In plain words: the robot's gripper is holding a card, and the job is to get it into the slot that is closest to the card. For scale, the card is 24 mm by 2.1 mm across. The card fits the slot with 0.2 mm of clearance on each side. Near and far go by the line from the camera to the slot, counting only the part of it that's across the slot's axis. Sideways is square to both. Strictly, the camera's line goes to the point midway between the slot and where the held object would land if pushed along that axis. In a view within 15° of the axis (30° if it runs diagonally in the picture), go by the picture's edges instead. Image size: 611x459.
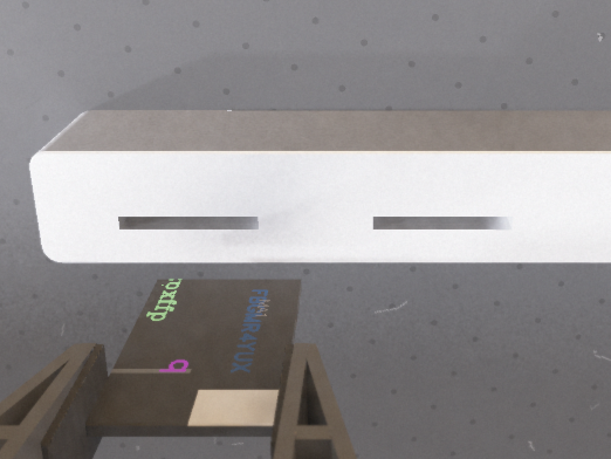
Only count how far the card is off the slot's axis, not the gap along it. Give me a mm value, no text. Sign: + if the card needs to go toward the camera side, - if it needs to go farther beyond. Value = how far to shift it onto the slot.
3.7
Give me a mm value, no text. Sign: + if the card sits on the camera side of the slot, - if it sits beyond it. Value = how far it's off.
-3.7
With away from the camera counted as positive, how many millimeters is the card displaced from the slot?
3.7 mm
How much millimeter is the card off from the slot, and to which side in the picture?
10.4 mm to the right
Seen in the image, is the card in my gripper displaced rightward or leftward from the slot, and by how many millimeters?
Rightward, 10.4 mm
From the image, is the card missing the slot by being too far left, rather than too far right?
No
